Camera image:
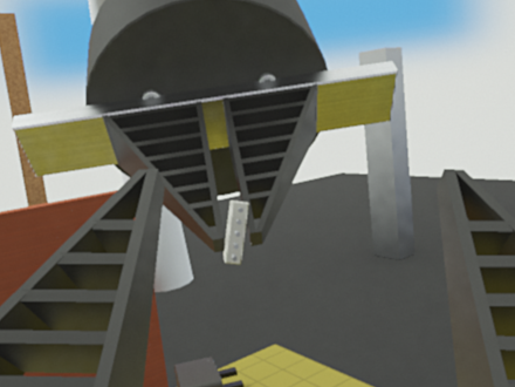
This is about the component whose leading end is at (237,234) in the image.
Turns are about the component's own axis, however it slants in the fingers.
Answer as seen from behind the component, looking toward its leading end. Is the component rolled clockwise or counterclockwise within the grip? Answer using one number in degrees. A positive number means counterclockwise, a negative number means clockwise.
17
